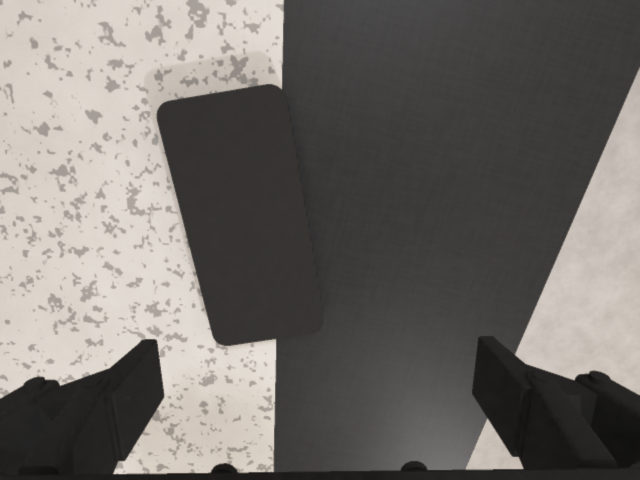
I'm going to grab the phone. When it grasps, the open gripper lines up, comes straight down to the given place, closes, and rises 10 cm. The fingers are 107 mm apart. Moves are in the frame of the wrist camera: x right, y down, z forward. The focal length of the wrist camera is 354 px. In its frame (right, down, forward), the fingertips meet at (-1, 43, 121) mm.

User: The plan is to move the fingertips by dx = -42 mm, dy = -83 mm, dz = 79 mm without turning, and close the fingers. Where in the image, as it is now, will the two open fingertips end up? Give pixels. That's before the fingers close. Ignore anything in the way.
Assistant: (149, 169) and (339, 168)

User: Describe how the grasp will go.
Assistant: It's held firmly, and lifts cleanly.

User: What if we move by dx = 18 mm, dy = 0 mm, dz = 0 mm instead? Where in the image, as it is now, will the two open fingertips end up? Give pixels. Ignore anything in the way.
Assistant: (215, 368) and (527, 365)

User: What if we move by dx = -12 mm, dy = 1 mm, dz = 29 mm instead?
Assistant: (163, 345) and (416, 342)

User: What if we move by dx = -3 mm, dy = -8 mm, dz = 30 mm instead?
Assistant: (185, 324) and (435, 322)
